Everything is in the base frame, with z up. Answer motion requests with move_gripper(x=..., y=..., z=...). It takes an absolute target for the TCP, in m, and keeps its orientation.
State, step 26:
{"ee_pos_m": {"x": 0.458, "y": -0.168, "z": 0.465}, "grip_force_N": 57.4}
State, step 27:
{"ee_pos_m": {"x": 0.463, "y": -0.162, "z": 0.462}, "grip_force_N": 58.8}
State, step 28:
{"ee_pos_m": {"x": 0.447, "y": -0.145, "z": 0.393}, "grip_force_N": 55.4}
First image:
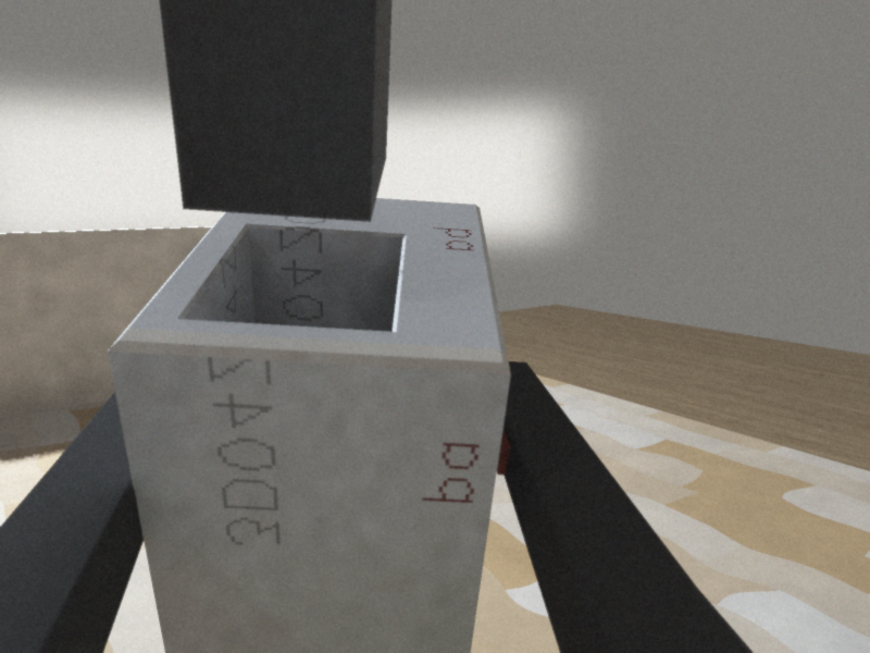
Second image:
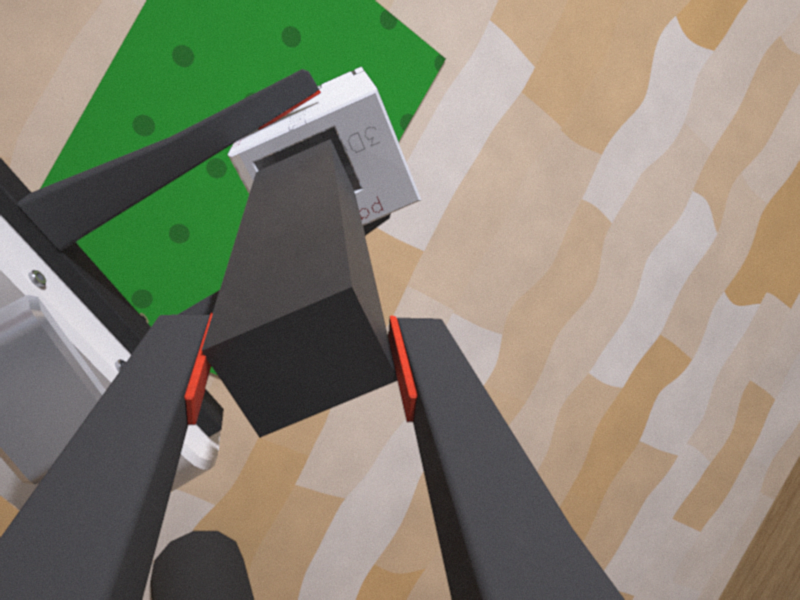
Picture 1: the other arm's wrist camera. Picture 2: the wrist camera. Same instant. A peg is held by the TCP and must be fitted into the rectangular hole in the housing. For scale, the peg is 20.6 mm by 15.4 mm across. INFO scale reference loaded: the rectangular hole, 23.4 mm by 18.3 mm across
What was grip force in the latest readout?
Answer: 55.4 N
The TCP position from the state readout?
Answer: {"x": 0.447, "y": -0.145, "z": 0.393}
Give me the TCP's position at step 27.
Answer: {"x": 0.463, "y": -0.162, "z": 0.462}
